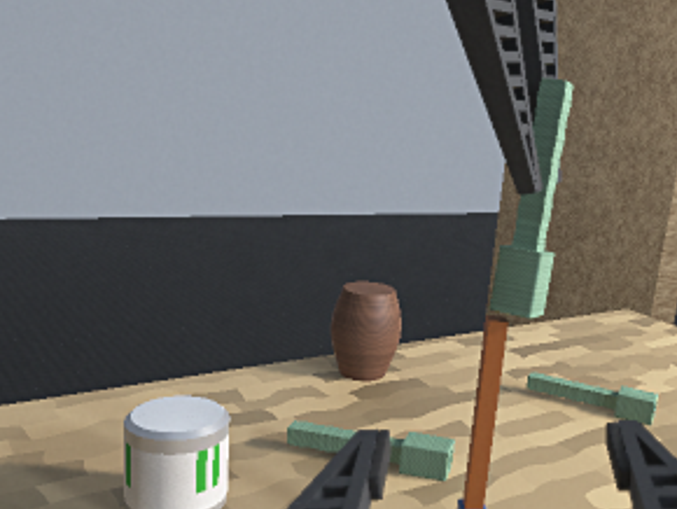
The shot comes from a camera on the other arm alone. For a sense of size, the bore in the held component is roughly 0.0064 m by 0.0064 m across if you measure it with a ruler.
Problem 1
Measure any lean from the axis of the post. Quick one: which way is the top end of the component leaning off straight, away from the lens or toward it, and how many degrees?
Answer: Away from the lens, 7.6°

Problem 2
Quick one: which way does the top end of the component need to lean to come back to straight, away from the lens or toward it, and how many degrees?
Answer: Toward the lens, 7.6°

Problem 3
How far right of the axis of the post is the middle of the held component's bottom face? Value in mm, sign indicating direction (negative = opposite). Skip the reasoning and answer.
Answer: 5.7

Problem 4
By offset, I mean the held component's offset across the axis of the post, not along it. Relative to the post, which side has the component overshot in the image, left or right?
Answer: Right

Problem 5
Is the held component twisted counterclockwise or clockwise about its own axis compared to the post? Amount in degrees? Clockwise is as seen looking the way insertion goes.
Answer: clockwise, 32.5 deg

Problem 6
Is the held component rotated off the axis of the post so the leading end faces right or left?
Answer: left

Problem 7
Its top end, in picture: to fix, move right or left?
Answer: left

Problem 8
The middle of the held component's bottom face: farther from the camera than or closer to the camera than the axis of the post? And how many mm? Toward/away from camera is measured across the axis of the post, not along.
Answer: Can't tell exactly from this view: somewhere between 7.0 mm closer and 4.0 mm farther. I'd look again from closer, or from another side.

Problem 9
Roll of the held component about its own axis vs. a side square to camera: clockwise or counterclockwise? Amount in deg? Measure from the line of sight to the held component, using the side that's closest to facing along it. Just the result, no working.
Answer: clockwise, 17.7 deg
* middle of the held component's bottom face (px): (516, 312)
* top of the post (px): (497, 318)
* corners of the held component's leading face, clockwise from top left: (488, 309), (503, 306), (543, 315), (530, 319)
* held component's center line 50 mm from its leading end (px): (545, 149)
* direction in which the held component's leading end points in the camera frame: [-0.17, 0.98, 0.13]
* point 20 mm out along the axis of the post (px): (505, 255)
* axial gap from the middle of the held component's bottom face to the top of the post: 2.2 mm
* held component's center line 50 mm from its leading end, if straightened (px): (538, 148)
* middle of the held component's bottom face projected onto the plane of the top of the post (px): (515, 319)
